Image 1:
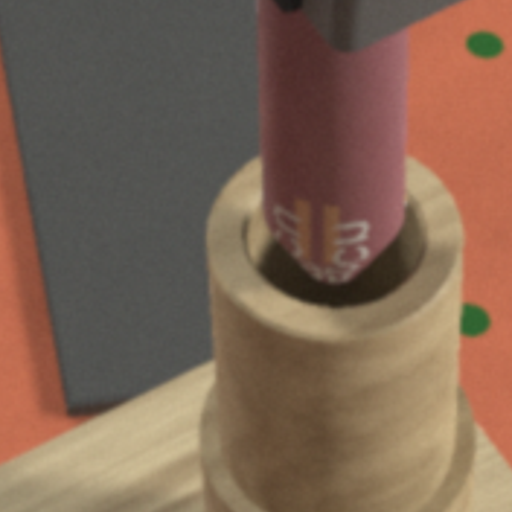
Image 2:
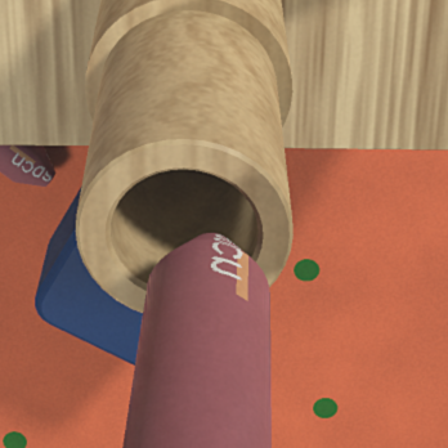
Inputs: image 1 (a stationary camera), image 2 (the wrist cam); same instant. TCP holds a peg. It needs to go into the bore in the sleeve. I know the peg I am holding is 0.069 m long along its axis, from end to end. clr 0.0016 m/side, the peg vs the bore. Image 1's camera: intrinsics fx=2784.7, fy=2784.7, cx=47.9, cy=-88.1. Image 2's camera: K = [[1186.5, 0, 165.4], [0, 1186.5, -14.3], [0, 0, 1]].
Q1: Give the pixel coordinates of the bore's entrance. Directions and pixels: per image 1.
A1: [334, 233]
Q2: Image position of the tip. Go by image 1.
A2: [333, 262]
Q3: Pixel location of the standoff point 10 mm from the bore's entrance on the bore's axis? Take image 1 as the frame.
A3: [333, 163]
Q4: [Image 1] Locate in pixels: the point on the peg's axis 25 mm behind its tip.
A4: [333, 67]
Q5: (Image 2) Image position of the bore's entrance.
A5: [184, 235]
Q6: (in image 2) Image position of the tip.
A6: [211, 252]
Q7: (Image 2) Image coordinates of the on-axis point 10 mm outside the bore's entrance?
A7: [182, 295]
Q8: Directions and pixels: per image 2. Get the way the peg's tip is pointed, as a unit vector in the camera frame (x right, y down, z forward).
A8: [0.08, -0.36, 0.93]
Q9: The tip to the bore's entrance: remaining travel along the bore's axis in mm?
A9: 0 mm
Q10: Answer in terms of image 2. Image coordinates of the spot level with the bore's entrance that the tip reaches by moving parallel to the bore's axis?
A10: [211, 250]
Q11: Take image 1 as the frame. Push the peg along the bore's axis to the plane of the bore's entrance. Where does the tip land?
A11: [333, 264]
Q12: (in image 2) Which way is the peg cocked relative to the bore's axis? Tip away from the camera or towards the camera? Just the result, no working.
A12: away
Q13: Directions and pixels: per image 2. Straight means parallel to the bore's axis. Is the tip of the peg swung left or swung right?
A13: It's swung right.
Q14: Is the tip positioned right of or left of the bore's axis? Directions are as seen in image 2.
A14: right
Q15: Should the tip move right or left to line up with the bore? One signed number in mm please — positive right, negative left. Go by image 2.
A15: -3
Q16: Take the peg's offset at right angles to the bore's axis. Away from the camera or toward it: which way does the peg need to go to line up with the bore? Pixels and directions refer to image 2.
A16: toward
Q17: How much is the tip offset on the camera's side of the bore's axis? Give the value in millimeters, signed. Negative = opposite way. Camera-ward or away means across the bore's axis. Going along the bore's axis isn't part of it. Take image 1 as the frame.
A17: 3
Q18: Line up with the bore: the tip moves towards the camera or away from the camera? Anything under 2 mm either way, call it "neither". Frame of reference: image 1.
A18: away
